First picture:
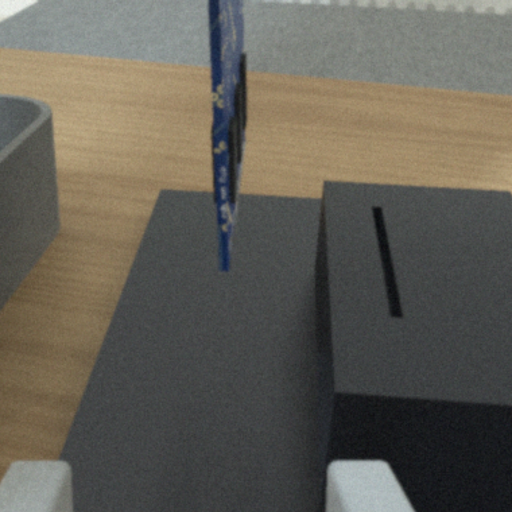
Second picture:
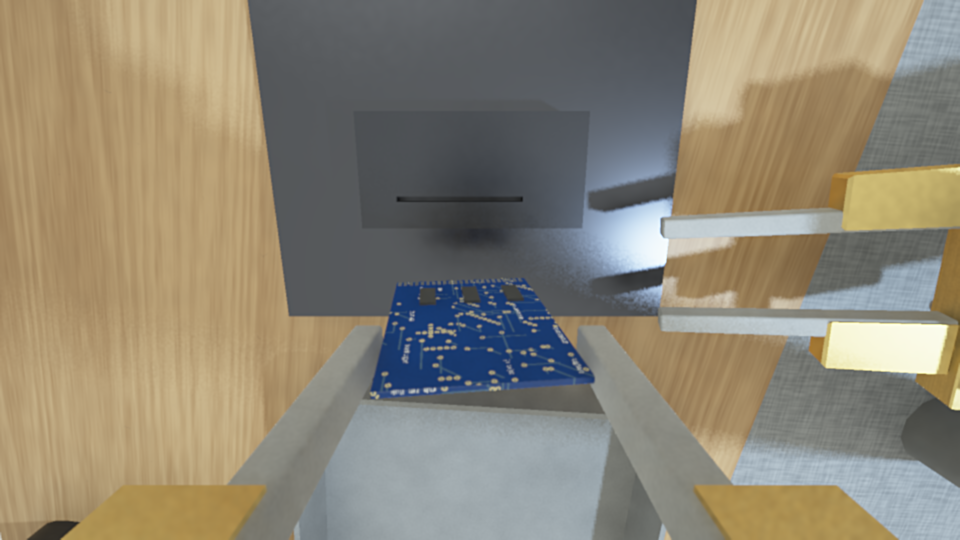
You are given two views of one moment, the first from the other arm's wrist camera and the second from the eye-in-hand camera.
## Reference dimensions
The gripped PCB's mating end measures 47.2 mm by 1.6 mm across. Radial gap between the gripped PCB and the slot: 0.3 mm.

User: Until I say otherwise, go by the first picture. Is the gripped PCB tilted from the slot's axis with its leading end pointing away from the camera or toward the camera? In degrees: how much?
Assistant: Away, 7°

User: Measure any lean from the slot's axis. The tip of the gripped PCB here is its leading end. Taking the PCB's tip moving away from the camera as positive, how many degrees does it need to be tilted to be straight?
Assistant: -7°

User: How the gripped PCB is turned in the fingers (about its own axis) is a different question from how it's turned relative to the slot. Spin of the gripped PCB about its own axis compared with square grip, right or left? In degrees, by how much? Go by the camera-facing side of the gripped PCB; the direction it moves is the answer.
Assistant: 0°

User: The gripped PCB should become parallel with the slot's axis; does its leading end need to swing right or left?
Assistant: Left

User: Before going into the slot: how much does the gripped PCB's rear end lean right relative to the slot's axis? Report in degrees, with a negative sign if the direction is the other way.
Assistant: -3
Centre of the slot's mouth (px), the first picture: (385, 255)
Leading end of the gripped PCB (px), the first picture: (233, 201)
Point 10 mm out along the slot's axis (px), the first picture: (392, 207)
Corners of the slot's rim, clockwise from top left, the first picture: (371, 206), (381, 207), (403, 318), (390, 317)
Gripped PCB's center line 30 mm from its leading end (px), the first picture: (229, 43)
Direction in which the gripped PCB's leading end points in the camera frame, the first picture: [0.05, 0.78, 0.63]
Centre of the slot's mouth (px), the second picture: (459, 199)
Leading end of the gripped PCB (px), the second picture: (461, 282)
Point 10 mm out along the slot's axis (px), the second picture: (458, 201)
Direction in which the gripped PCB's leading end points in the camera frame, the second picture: [-0.12, -0.30, 0.95]
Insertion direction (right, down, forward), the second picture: [0.00, -0.25, 0.97]
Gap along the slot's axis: 9.6 mm
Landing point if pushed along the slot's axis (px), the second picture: (462, 275)
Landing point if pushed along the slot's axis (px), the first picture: (231, 247)

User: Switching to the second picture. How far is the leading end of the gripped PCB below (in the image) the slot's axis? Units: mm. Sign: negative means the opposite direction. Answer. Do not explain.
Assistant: 29.8

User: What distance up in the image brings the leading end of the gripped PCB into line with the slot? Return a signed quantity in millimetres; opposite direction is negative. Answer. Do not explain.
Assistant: 29.8
